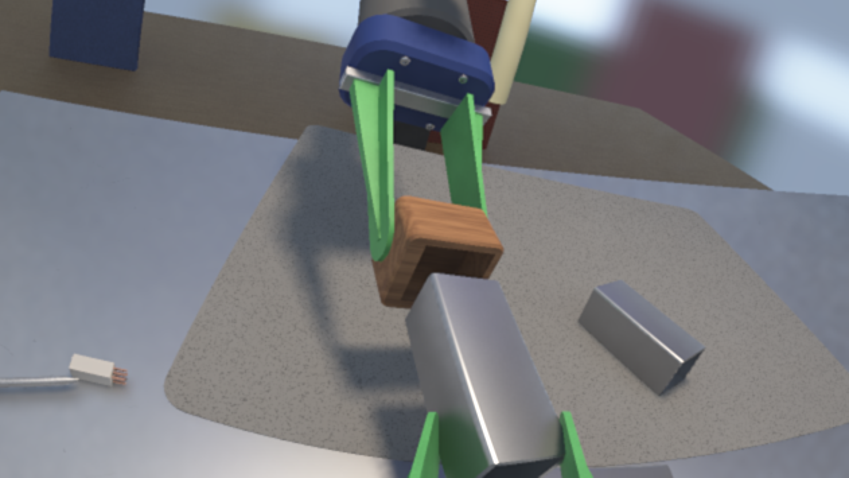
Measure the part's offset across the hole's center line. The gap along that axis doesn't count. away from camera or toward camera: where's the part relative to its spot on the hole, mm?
away from camera, 2.4 mm
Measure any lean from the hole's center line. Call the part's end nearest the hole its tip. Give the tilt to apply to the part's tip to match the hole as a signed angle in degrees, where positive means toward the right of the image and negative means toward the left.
-3°
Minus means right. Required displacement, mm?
-2.1 mm
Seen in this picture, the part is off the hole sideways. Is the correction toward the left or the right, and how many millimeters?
Toward the right, 2.1 mm
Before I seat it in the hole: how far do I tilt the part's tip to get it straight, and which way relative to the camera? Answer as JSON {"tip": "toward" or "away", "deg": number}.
{"tip": "away", "deg": 2}
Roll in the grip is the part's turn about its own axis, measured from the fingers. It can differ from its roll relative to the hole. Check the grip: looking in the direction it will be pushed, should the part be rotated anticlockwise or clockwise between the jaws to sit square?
It should be rotated anticlockwise between the jaws.
